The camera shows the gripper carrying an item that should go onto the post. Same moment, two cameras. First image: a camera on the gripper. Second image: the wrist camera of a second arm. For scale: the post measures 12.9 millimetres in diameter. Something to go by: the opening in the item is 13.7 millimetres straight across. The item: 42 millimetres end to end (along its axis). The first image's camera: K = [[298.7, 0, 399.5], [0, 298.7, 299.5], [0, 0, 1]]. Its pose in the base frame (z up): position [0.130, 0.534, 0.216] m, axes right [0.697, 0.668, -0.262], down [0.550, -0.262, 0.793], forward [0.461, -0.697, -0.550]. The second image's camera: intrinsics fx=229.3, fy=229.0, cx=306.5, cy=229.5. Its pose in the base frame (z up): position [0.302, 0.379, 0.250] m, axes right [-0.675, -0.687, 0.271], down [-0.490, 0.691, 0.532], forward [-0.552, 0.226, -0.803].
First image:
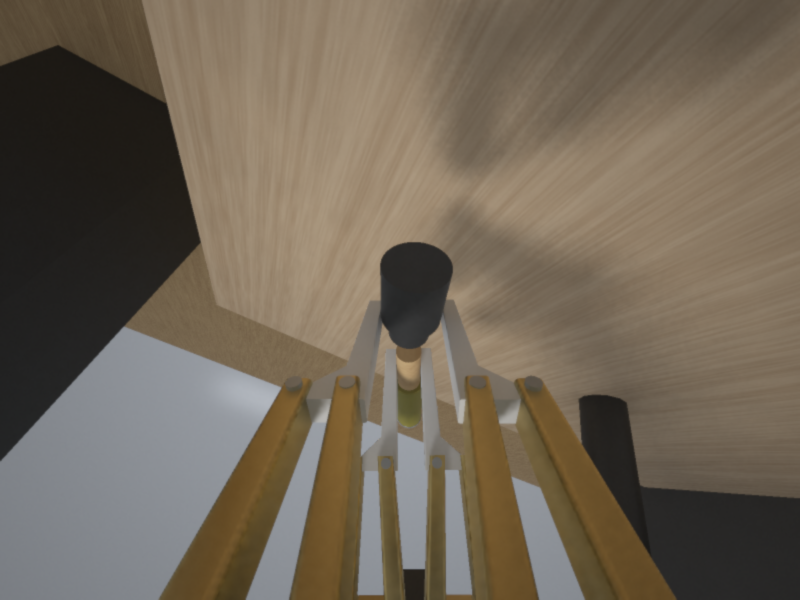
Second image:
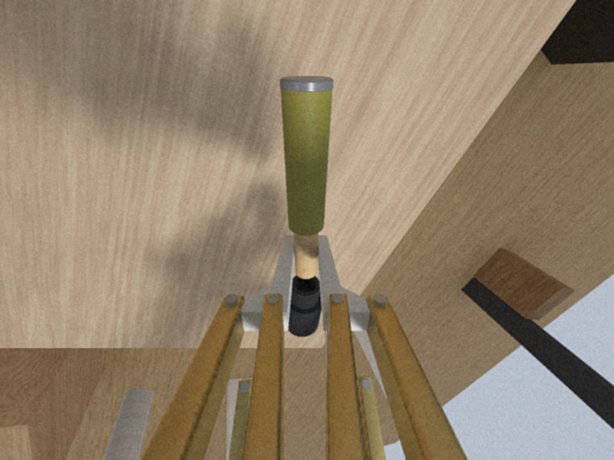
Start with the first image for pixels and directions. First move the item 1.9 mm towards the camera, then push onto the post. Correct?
Not yet. Tilt the item's rear end 4° left, pivoting on its leading end. Then make that move, and push it straight on.
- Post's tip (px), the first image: (408, 351)
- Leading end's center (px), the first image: (408, 331)
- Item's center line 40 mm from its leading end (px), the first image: (416, 270)
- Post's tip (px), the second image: (306, 270)
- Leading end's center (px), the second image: (305, 283)
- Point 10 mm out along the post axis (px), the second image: (305, 281)
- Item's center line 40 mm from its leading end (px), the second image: (302, 318)
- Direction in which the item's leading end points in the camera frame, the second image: [0.07, -0.79, -0.61]
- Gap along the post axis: 14.8 mm
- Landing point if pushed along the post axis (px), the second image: (305, 267)
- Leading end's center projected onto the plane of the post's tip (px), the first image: (408, 347)
